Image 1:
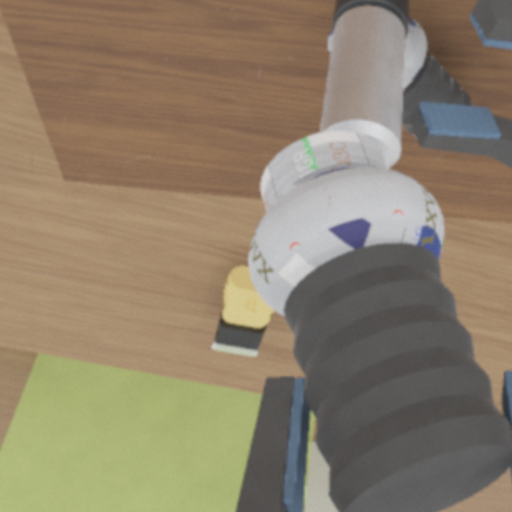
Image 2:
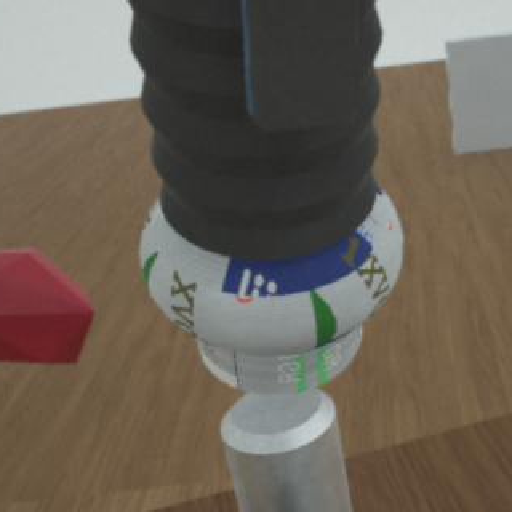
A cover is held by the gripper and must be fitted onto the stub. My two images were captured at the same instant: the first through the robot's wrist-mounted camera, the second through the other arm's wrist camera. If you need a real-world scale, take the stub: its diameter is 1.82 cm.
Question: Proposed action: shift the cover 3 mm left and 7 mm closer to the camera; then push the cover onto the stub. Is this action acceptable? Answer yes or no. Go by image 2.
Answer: No. Swing the cover's tail end 4° left and 20° farther from the camera, pivoting on its leading end. Then make that move, and slide it straight on.
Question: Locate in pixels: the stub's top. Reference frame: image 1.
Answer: [358, 155]
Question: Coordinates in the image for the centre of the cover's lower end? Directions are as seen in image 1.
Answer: [323, 175]
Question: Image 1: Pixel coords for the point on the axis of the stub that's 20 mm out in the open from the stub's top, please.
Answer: [351, 231]
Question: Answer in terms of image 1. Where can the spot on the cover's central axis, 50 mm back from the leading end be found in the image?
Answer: [401, 402]
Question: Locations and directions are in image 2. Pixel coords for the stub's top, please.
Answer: [275, 407]
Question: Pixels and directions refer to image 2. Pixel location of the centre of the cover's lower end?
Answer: [280, 331]
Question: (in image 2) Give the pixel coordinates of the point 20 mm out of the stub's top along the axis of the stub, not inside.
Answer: [253, 293]
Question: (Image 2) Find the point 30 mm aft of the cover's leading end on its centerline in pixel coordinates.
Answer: [269, 182]
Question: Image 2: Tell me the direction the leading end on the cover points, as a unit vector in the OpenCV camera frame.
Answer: [-0.03, 0.74, 0.67]
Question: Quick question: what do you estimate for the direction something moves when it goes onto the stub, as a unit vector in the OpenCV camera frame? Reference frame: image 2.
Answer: [0.12, 0.91, 0.40]
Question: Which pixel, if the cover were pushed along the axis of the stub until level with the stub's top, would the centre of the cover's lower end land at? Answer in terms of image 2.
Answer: [289, 380]
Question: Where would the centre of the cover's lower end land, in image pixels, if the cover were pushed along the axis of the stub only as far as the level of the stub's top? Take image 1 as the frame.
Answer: [328, 142]
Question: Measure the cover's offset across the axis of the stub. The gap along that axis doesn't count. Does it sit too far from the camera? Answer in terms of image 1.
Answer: No.
